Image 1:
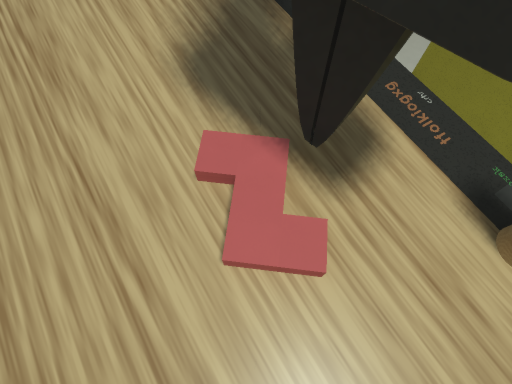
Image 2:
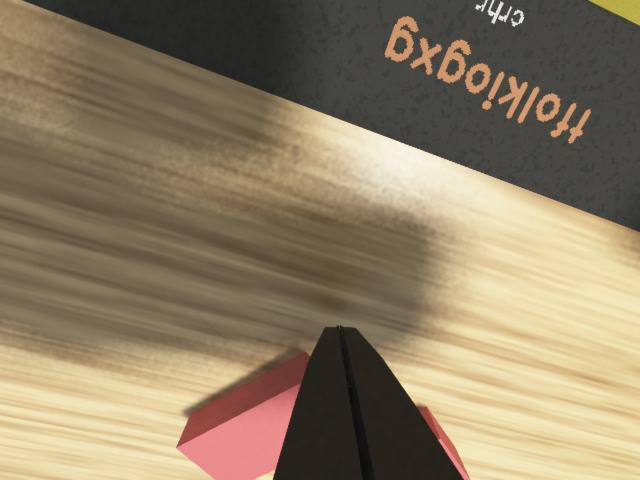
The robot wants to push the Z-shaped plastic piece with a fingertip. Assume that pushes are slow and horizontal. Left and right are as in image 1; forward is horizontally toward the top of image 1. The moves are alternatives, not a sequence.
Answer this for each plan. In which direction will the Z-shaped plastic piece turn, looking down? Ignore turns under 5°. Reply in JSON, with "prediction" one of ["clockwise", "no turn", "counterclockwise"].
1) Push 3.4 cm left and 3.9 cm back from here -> {"prediction": "counterclockwise"}
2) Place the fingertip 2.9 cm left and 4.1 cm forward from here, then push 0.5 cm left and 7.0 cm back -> {"prediction": "no turn"}
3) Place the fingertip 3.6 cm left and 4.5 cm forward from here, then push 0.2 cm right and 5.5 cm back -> {"prediction": "no turn"}
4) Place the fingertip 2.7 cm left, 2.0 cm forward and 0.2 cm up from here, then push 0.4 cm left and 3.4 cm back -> {"prediction": "no turn"}
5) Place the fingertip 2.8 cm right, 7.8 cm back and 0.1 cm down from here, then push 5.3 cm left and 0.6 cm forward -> {"prediction": "clockwise"}
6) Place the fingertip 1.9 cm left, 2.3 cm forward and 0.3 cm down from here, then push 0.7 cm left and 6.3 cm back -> {"prediction": "clockwise"}
